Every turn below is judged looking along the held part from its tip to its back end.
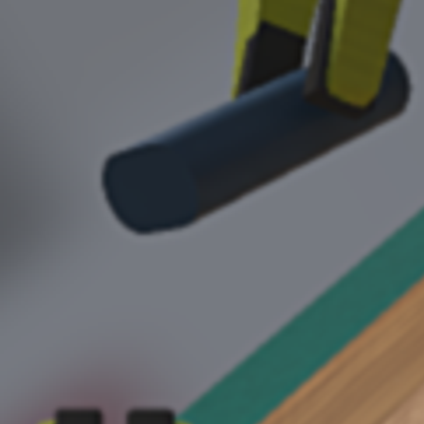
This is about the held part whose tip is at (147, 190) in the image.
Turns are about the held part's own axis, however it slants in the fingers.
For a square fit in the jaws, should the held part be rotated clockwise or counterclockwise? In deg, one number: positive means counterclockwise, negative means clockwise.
14
